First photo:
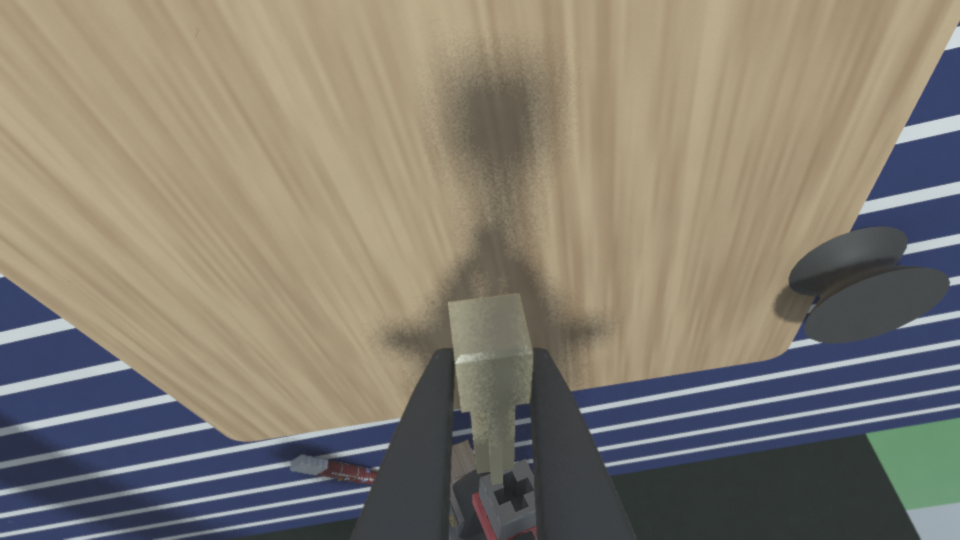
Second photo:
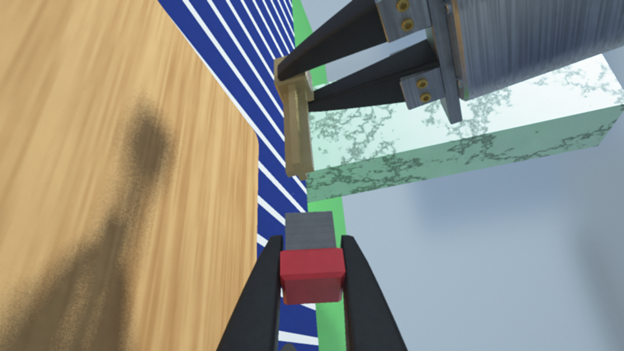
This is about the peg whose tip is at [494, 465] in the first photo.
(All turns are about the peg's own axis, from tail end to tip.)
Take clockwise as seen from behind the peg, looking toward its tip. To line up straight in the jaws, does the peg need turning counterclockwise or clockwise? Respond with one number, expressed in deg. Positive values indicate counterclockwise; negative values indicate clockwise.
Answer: -8
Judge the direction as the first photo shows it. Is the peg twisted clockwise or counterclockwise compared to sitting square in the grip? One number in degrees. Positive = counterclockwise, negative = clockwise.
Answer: 8
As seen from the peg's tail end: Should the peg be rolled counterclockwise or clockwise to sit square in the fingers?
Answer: clockwise
